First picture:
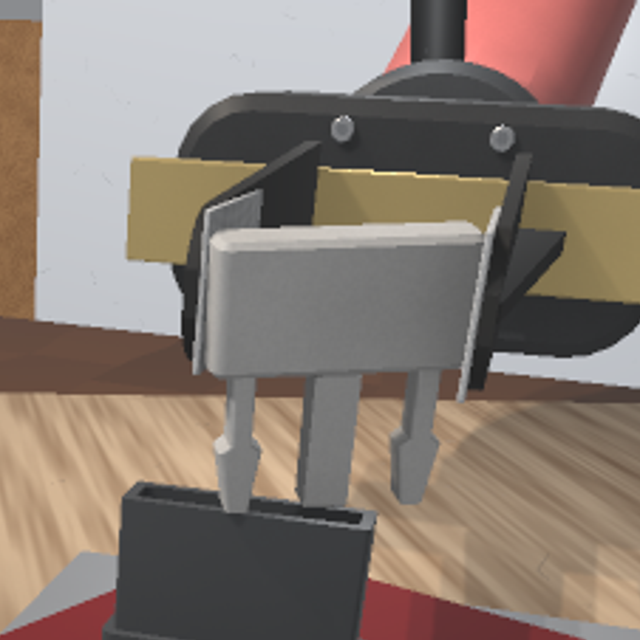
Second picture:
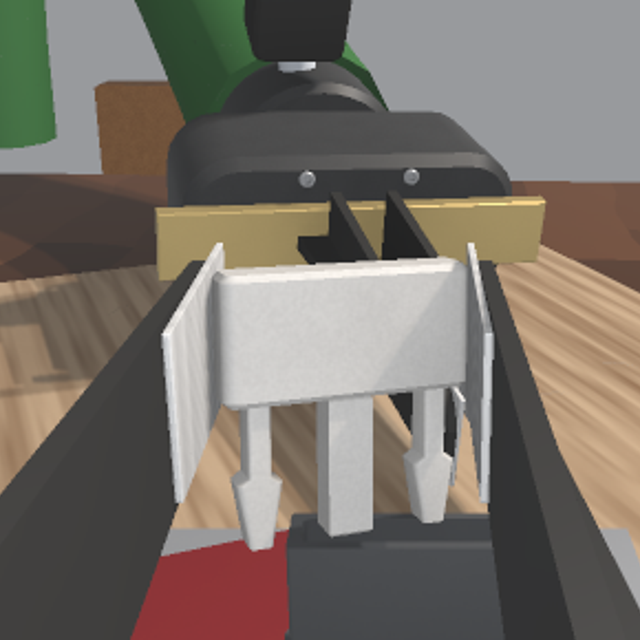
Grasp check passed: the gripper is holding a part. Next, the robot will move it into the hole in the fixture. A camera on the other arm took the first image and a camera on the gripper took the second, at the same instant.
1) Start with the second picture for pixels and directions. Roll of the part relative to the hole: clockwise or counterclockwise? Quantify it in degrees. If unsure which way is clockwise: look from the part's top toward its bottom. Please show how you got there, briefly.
Across its bottom, its midline runs from x=246, y=543 to x=437, y=514
Matched to the hole, that would run from x=244, y=528 to x=446, y=528
So it's rolled about 23° counterclockwise
Answer: counterclockwise, 23°
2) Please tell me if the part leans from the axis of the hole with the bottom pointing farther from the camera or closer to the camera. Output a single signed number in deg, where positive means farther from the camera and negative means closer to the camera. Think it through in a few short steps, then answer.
If it were straight, the part would be seen about 59° from end-on
It's seen about 68° from end-on
Its top leans 68 - 59 = 9° farther from the camera, so its bottom points closer to the camera
Answer: -9
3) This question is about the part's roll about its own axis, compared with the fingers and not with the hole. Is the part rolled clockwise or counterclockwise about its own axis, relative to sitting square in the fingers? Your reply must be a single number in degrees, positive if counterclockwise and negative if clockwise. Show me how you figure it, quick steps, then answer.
Across its bottom, its midline runs from x=246, y=543 to x=437, y=514
Square in the fingers, that would run from x=244, y=528 to x=446, y=528
So it's rolled about 23° counterclockwise
Answer: 23
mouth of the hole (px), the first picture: x=249, y=504
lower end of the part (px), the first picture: x=320, y=500
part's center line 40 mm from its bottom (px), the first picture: x=346, y=251
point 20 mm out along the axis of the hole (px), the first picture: x=261, y=383
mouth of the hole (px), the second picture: x=415, y=530
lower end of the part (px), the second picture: x=345, y=528
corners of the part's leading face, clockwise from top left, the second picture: x=241, y=536, x=429, y=508, x=444, y=520, x=251, y=550
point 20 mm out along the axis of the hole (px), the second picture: x=415, y=419
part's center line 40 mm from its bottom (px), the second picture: x=343, y=284
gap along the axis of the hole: 1.6 mm
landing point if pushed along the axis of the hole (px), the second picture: x=345, y=536
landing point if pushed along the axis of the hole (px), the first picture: x=319, y=509
